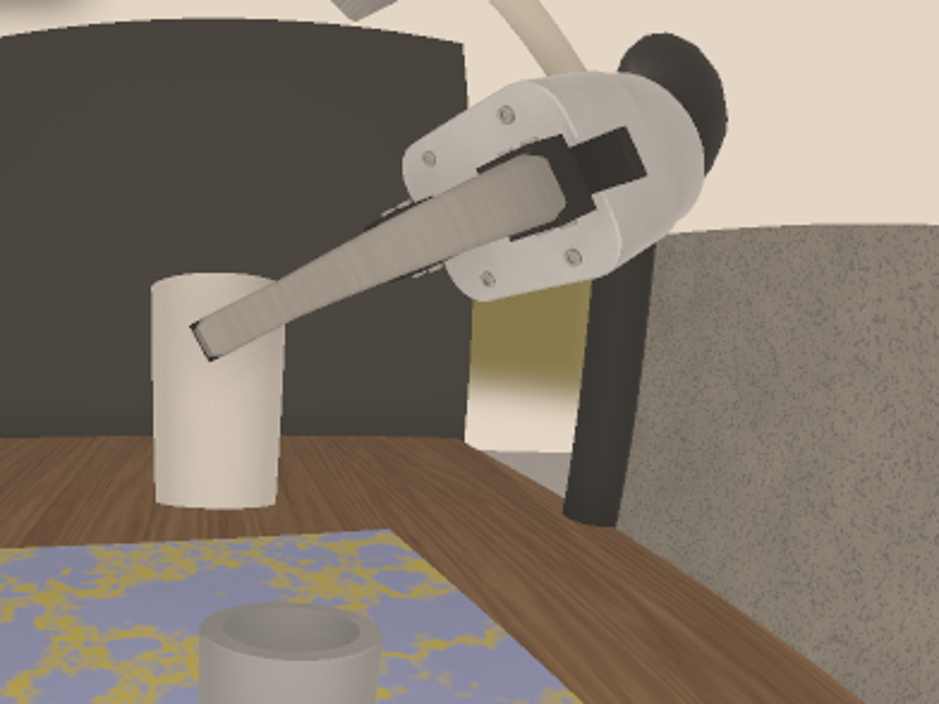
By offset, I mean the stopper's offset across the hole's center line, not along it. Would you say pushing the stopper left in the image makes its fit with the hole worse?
Yes
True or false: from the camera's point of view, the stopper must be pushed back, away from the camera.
False
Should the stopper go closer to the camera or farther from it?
Closer
